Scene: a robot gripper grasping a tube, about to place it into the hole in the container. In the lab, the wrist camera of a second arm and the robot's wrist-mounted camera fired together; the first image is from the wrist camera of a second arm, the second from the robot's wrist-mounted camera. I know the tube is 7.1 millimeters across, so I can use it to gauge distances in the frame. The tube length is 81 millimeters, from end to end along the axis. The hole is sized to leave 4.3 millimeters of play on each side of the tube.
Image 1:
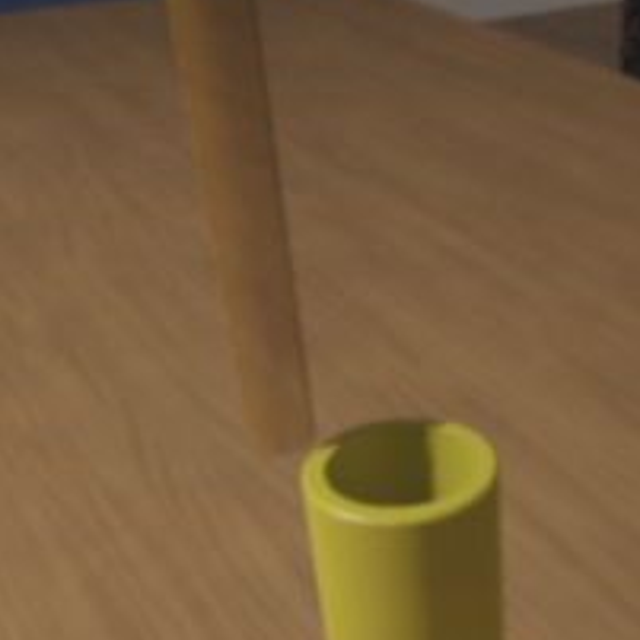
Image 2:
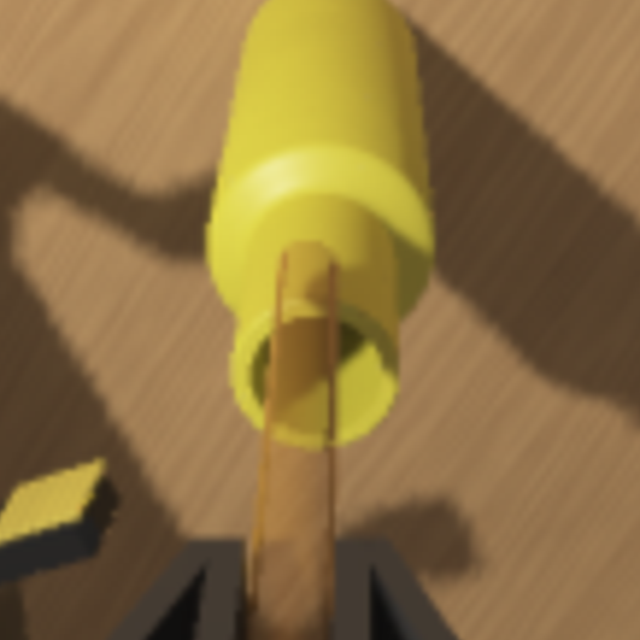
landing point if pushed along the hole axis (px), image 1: [283, 438]
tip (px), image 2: [308, 267]
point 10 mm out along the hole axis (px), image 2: [314, 420]
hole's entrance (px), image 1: [400, 465]
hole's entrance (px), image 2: [316, 376]
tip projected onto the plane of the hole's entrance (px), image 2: [308, 266]
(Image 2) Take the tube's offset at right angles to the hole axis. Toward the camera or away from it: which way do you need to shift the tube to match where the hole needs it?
Away
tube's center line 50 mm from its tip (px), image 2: [295, 518]
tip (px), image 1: [283, 437]
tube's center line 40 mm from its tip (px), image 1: [216, 23]
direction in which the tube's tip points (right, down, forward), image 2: [0.00, -0.29, 0.96]
